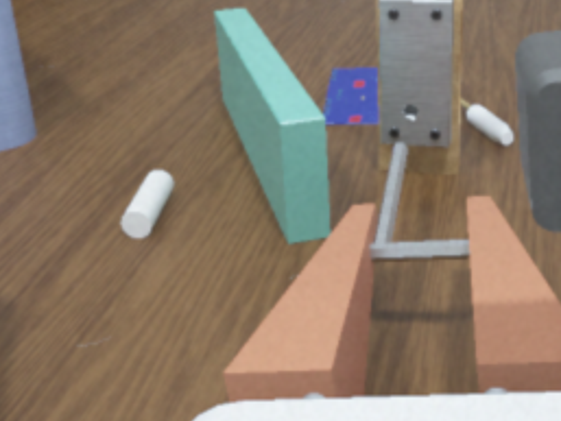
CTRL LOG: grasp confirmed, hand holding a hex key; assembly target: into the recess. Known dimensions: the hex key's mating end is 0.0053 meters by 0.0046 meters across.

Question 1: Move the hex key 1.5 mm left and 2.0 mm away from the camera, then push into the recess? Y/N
No. That move goes the wrong way. Swing the hex key's back end 4° left, pivoting on its tip. Turn it 6° clockwise, as seen from its back end. Move the hex key 1.5 mm left and 2.0 mm towards the camera. Then push it straight in.

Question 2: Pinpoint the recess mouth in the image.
(410, 111)

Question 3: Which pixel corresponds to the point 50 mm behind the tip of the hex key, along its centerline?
(387, 215)

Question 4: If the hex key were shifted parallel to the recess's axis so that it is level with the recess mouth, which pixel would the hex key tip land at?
(412, 117)
